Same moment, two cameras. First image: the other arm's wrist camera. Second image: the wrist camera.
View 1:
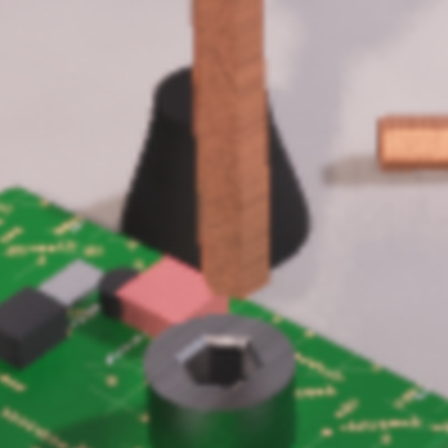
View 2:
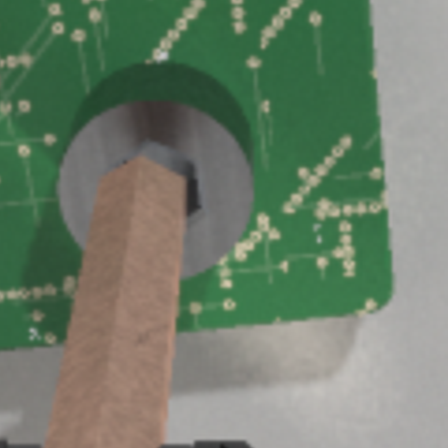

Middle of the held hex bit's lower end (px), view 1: (235,281)
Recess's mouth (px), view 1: (219,360)
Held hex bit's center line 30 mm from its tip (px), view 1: (228,59)
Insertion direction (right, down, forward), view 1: [0.02, 0.82, 0.57]
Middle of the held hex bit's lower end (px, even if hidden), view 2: (142,198)
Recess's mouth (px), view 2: (155,193)
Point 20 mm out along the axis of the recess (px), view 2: (143,288)
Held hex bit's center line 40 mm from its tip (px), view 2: (108,434)
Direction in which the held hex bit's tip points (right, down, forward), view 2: [0.00, -0.49, 0.87]
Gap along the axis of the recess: 9.4 mm
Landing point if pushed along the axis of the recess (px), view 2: (148,157)
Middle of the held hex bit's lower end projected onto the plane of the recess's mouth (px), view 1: (237,345)
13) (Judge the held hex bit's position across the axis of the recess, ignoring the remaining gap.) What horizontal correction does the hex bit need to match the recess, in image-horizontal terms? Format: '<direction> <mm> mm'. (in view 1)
left 2.2 mm
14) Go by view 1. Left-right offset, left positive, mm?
-2.2 mm
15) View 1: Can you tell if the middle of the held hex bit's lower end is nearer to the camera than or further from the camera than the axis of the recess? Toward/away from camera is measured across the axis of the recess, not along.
Further
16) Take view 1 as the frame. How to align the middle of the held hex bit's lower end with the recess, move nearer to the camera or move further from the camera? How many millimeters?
Nearer, 2.7 mm
